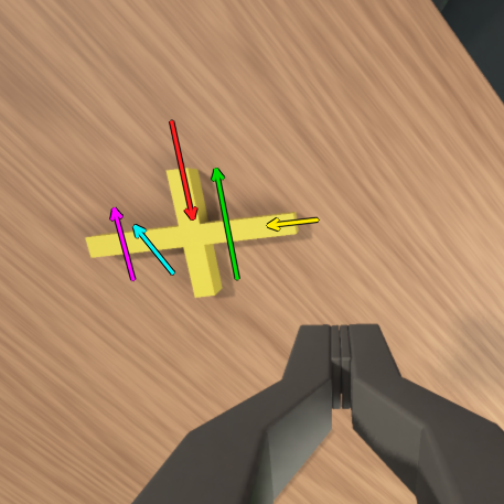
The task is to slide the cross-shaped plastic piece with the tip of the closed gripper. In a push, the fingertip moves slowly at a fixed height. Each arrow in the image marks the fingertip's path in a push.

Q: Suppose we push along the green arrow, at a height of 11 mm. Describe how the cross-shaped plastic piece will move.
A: It slides, and turns counterclockwise by about 40° (seen from above).
